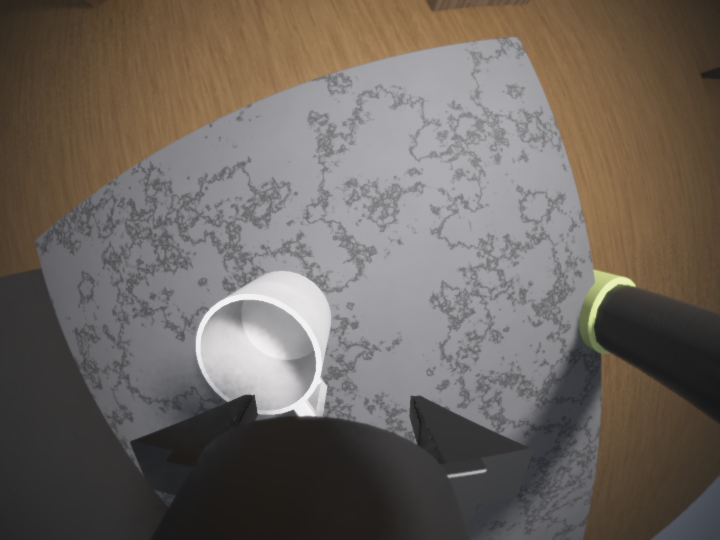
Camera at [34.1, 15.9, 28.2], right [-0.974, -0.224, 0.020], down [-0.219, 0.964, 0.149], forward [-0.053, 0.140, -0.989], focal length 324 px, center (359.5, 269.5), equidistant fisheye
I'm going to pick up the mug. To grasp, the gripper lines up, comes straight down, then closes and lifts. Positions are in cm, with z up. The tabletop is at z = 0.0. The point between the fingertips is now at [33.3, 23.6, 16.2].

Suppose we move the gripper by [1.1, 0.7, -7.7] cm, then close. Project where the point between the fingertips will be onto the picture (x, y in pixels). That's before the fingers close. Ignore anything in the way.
[320, 349]

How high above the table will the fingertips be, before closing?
8.6 cm

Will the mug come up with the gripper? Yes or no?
Yes
